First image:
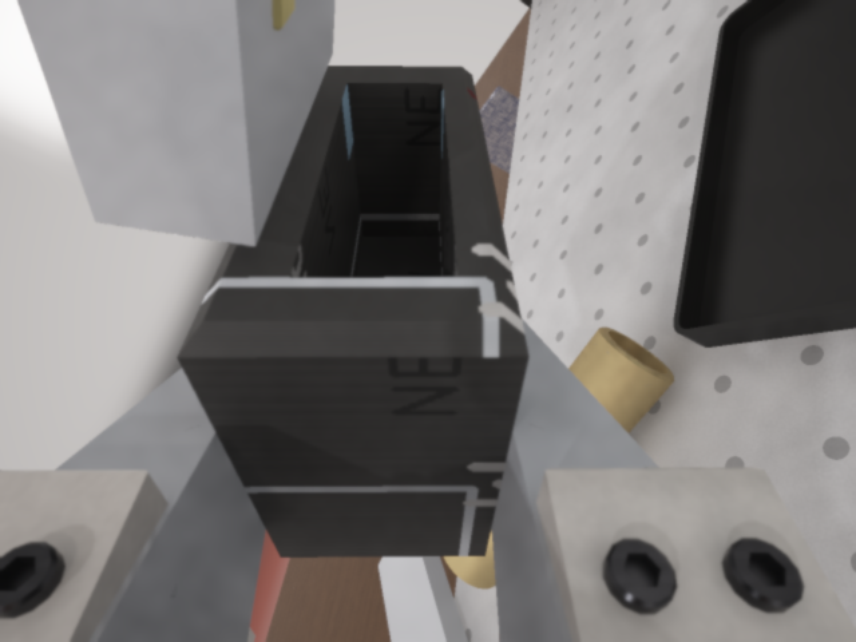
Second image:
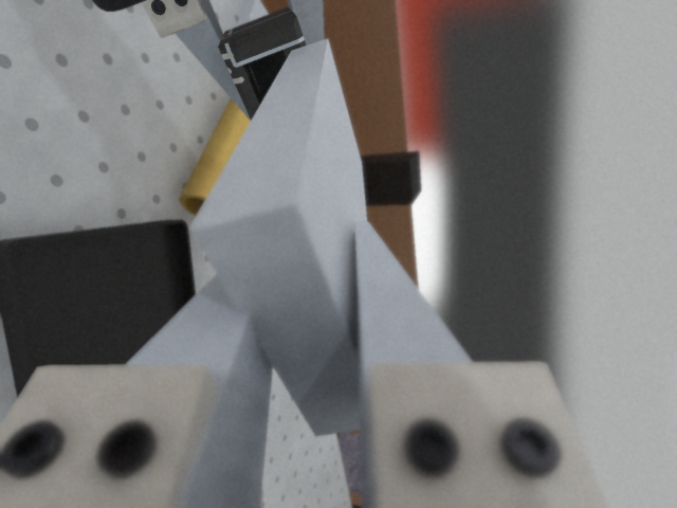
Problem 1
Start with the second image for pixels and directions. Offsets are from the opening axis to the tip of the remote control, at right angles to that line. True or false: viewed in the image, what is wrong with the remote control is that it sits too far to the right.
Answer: True
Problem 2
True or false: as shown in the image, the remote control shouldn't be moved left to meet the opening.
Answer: False
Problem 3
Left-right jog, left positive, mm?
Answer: 16 mm
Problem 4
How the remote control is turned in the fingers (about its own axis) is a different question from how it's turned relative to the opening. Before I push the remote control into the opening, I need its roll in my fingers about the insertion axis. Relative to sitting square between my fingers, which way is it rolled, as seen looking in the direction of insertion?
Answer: Counterclockwise
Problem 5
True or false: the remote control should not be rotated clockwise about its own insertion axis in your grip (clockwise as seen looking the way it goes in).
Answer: False
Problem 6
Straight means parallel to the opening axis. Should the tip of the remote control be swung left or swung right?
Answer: It should be swung left.
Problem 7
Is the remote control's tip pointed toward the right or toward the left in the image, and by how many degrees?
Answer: Toward the right, 10°
